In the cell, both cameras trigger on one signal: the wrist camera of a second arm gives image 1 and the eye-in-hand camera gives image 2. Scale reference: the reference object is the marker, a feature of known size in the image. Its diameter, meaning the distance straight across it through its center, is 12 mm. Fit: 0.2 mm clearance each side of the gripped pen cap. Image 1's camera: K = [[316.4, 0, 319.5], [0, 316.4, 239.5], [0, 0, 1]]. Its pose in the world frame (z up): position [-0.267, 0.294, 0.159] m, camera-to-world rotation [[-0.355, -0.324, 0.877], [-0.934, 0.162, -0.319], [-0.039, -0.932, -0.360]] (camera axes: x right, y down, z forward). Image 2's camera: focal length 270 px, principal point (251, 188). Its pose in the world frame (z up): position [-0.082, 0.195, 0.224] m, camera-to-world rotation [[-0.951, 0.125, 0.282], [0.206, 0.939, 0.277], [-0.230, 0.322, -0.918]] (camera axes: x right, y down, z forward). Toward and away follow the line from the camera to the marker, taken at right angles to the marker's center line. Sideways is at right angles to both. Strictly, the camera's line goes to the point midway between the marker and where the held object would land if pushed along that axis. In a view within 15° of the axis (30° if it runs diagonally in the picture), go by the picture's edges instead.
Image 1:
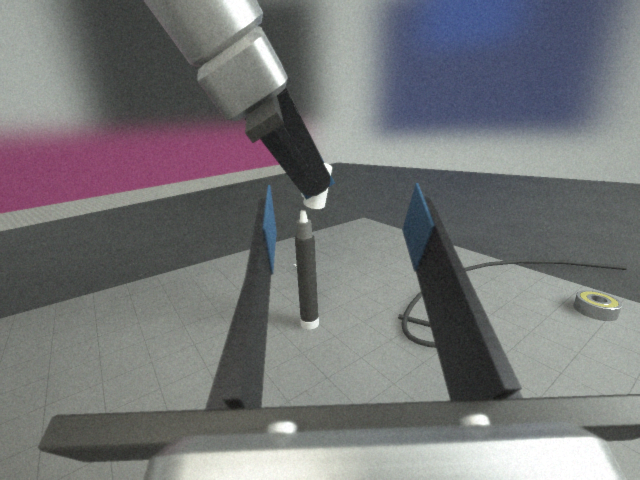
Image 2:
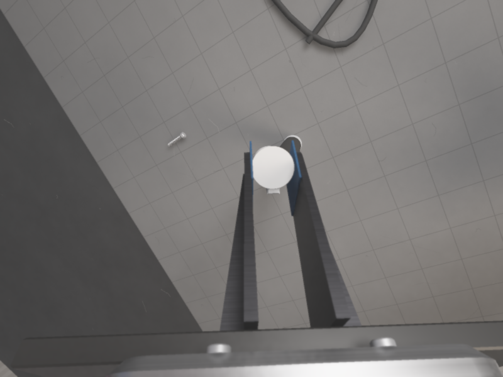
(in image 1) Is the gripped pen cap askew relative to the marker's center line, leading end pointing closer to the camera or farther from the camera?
Farther
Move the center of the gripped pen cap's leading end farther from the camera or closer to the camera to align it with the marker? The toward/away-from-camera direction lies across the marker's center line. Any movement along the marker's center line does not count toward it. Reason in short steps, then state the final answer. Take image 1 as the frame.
Image 1: leading end at (314, 204), marker at (303, 211)
Image 2: leading end at (268, 162), marker at (274, 178)
Let g be the gap along the axis, d the offset away from image 1's camera, and s the offset to the right in image 1
s ≈ 8.2 mm
In image 1 it looks 4.4 mm out along the axis: 0.96 g + 0.27 d - 0.01 s = 4.4
In image 2 it looks -5.8 mm across the axis (right is positive): -0.95 d - 0.32 s = -5.8
Solving: g = 3.7 mm, d = 3.3 mm
Final answer: Closer
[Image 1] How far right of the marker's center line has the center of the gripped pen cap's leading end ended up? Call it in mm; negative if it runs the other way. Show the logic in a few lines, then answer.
Leading end at (314, 204), marker at (303, 211)
Gap along the axis ≈ 3.7 mm
Pushed straight on, it lands at (314, 209)
Its miss has a component of 11.3 px right
Scale that way ≈ 1.38 px/mm
Offset = 11.3 / 1.38 = 8.2 mm
Final answer: 8.2
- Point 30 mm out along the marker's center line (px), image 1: (300, 168)
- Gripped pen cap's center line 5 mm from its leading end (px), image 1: (315, 198)
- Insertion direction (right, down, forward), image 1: [0.04, 0.93, 0.36]
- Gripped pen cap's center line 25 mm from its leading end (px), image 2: (272, 167)
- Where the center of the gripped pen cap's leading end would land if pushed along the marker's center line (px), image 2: (270, 161)
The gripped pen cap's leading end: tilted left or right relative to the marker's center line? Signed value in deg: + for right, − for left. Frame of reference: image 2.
-6
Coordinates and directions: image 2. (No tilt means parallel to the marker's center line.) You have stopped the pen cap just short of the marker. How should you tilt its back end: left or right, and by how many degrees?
Left, 6°
